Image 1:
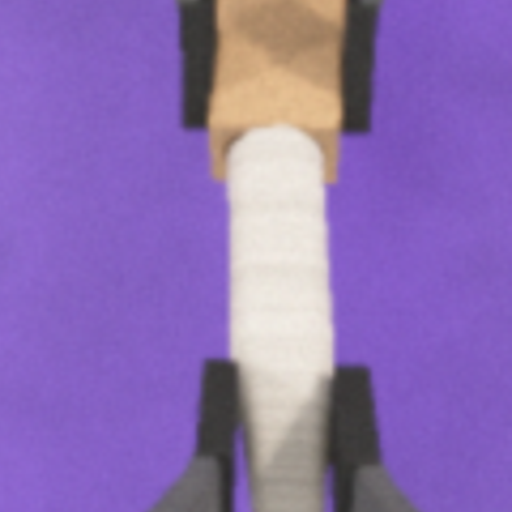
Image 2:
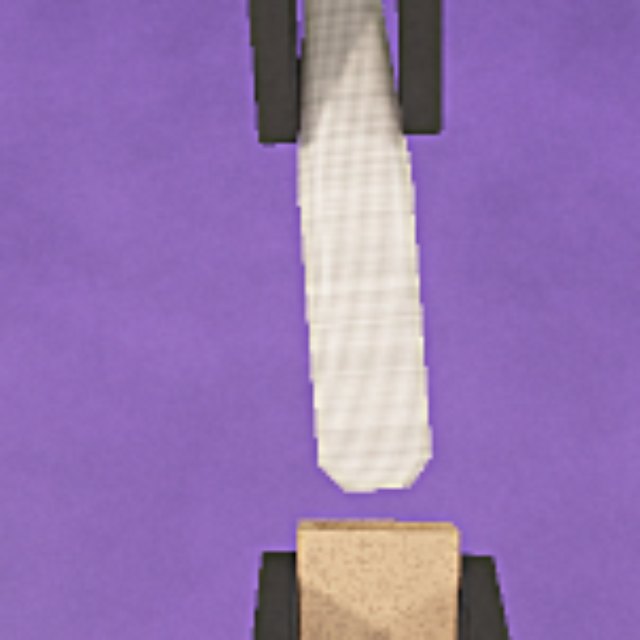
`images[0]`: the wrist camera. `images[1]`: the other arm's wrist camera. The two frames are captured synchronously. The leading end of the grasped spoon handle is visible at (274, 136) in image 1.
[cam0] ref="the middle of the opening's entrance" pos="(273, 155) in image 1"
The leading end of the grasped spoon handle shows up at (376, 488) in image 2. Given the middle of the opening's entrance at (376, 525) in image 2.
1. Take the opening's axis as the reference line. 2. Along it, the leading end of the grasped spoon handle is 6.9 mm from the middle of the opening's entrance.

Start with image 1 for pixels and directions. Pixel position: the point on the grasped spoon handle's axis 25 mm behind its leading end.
(278, 252)
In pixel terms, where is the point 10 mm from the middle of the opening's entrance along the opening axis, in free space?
(271, 197)
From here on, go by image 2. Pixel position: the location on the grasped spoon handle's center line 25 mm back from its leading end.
(364, 316)
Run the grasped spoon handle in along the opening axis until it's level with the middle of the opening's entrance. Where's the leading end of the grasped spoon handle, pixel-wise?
(376, 535)
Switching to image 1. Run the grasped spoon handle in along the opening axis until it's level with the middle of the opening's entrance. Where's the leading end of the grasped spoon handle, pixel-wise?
(276, 107)
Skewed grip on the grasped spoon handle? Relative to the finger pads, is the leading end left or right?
Left
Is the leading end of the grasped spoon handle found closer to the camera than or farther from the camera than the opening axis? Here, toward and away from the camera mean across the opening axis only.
Closer
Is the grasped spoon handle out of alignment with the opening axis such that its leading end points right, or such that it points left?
Left
